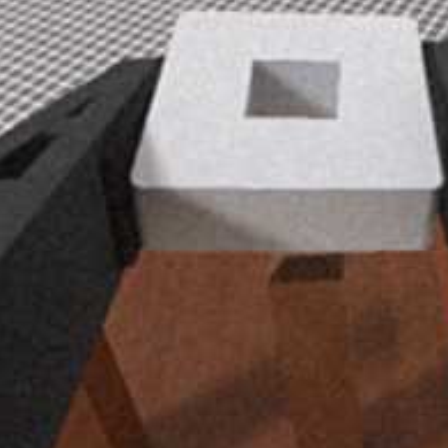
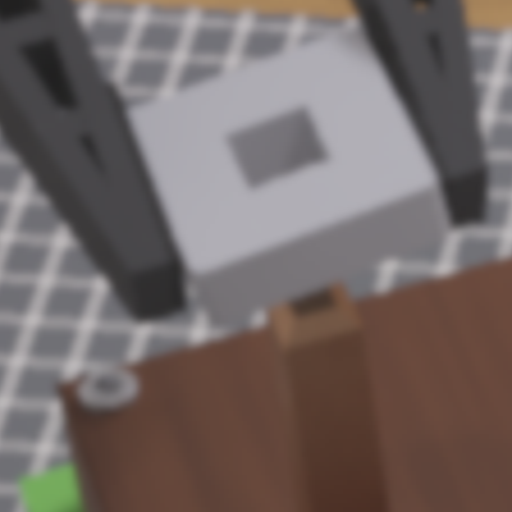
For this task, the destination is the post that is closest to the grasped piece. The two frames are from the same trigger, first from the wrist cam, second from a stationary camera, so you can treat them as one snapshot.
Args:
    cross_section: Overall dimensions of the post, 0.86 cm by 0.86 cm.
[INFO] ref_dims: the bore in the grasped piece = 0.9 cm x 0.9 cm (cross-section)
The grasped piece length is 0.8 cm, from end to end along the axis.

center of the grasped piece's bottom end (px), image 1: (294, 150)
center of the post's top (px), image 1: (305, 239)
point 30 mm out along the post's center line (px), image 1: (276, 24)
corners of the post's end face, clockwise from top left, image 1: (286, 223), (326, 222), (325, 255), (283, 256)
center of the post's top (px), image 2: (310, 298)
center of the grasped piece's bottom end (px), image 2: (294, 204)
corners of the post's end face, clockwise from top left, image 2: (282, 289), (325, 277), (338, 306), (294, 319)
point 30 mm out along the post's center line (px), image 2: (277, 89)
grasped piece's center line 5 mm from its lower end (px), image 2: (284, 170)
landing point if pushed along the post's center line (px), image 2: (309, 299)
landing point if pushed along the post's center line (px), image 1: (306, 238)
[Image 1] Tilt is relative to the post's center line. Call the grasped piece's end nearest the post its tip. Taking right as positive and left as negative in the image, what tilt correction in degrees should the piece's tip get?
6°
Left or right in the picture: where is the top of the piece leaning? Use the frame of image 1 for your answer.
Right
